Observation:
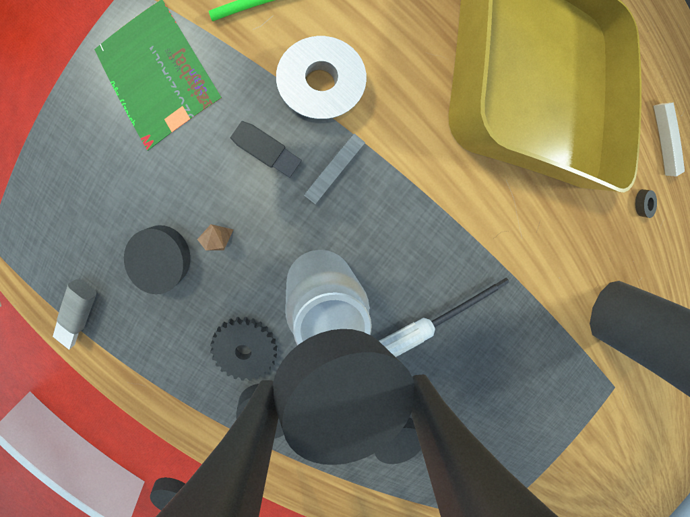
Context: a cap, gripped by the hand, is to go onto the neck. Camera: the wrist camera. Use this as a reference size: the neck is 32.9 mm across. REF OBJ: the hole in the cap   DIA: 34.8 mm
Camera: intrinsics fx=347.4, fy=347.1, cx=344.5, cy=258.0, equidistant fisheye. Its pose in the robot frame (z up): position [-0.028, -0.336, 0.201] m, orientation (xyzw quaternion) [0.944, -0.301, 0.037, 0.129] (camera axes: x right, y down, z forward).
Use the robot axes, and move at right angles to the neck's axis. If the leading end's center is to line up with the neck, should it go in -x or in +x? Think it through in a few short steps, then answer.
Move right ≈ 4.2 mm, along [0.92, -0.39, 0.00]
Move away from the camera ≈ 1.5 mm, along [-0.39, -0.92, 0.00]
x: 4.2 × 0.92 + 1.5 × -0.39 = 3.3 mm
So: +x

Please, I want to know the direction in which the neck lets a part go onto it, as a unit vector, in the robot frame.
[0.00, 0.00, -1.00]

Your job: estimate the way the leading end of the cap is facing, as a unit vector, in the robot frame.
[-0.17, 0.11, -0.98]

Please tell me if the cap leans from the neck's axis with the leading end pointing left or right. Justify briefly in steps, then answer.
Leading end at [334, 385]
10 mm back along its center line: [346, 403]
If it were straight, that would be at [339, 404]
The difference has a component of 7.0 px right
At about 3.58 px/mm, that's 7.0 / 3.58 = 2.0 mm
Its rear end leans asin(2.0 / 10) = 12° that way, so its leading end points left
So: Left

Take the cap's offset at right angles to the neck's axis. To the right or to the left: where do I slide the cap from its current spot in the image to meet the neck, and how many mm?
To the right, 4.2 mm

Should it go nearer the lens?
No

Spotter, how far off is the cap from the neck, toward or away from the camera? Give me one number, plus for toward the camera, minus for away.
+1.5 mm
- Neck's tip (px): [333, 330]
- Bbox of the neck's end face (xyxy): [295, 294, 370, 363]
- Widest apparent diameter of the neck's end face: 76 px
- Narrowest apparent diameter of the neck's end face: 68 px
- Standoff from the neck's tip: 41.8 mm
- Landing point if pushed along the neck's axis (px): [322, 329]
